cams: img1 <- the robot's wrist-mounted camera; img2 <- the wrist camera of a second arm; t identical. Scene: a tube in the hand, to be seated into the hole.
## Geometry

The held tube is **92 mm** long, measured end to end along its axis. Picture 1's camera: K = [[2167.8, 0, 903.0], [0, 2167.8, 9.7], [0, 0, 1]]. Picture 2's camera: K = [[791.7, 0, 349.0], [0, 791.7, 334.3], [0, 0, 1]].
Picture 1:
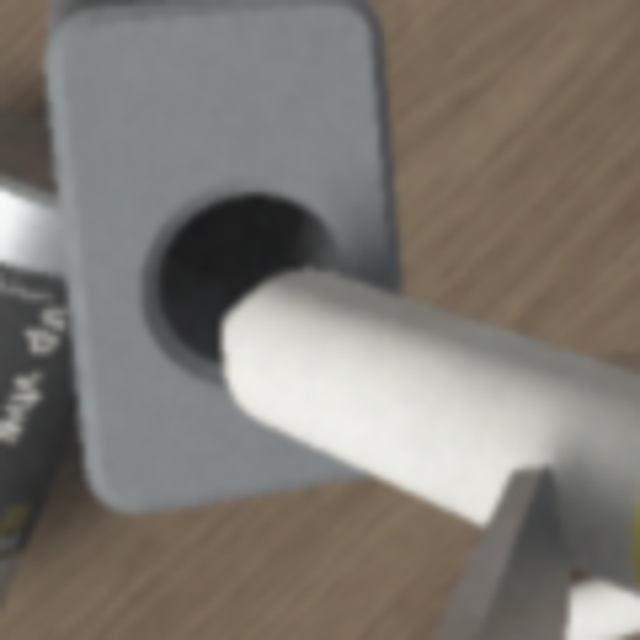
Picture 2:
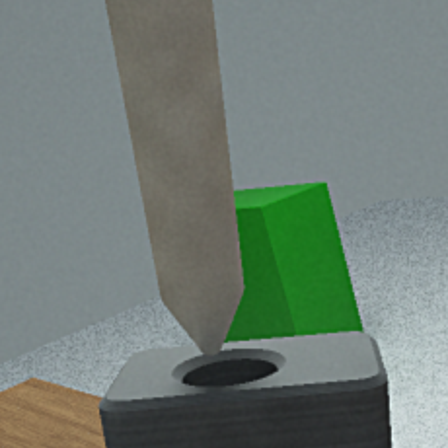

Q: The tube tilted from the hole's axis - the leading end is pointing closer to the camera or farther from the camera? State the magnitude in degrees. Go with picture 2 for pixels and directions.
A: farther, 20°
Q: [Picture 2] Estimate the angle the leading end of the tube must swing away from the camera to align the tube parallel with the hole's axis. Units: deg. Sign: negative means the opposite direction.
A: -20
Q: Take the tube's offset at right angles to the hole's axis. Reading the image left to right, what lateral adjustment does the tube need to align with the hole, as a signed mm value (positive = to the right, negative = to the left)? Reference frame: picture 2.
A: +3.0 mm
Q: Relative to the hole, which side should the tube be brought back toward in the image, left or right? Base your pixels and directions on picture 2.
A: Right
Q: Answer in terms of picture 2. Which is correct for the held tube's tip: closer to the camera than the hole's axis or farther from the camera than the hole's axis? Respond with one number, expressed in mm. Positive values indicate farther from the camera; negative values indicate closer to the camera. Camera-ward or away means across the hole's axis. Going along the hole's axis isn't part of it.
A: 2.0
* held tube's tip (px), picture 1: (242, 325)
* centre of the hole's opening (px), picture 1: (253, 284)
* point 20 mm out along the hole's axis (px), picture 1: (269, 336)
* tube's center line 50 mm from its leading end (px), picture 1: (488, 422)
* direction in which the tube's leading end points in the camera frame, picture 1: [-0.65, -0.05, 0.76]
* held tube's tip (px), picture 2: (211, 349)
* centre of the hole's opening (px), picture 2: (229, 366)
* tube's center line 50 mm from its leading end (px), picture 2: (174, 98)
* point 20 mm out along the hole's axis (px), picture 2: (216, 265)
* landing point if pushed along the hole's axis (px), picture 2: (213, 365)
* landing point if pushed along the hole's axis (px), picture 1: (240, 317)
